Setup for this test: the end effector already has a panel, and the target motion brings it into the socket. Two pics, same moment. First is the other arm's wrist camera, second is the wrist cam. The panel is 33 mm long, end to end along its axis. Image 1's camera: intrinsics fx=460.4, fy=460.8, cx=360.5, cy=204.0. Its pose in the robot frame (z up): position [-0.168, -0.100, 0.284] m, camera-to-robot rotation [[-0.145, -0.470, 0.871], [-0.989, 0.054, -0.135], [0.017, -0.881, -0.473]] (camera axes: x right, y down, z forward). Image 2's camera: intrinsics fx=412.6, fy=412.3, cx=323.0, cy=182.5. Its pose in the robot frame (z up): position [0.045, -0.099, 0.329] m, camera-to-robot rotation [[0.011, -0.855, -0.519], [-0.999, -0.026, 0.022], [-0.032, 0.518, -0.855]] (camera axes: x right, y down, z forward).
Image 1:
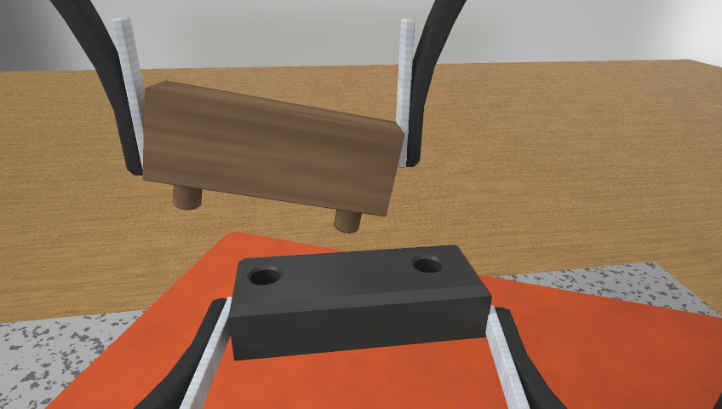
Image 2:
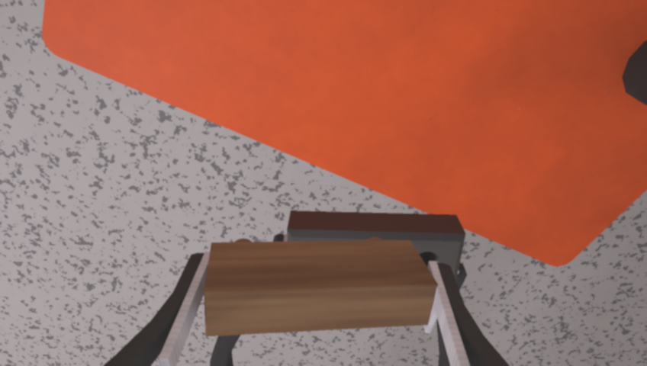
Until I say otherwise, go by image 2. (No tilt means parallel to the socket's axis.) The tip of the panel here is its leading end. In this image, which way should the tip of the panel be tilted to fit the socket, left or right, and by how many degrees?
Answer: Right, 11 degrees
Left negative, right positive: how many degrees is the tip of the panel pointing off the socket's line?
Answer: -11°
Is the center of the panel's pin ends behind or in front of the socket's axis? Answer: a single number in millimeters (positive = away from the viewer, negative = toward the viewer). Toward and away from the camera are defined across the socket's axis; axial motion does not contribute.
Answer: -15
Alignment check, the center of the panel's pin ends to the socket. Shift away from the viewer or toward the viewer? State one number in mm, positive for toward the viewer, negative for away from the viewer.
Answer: -15
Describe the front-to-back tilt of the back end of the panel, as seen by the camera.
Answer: Leaning toward the camera
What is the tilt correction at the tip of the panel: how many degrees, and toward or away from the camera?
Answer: 2° toward the camera
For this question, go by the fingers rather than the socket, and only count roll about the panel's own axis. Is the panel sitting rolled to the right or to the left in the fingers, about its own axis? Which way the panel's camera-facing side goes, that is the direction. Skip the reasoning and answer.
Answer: Right
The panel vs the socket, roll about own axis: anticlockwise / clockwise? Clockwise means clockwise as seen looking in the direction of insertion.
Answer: Clockwise
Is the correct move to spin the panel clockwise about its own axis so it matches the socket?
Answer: No
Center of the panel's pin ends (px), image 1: (268, 217)
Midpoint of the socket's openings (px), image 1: (348, 269)
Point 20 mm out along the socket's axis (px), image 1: (348, 204)
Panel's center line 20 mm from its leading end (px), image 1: (276, 151)
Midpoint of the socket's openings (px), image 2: (367, 259)
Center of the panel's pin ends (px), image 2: (309, 245)
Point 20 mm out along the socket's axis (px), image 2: (371, 295)
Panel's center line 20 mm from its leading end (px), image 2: (318, 282)
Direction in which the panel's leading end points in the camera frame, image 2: [-0.16, -0.42, 0.89]
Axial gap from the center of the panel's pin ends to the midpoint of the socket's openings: 11 mm
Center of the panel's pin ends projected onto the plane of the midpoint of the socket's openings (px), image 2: (311, 228)
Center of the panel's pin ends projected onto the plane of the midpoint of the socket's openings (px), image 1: (270, 249)
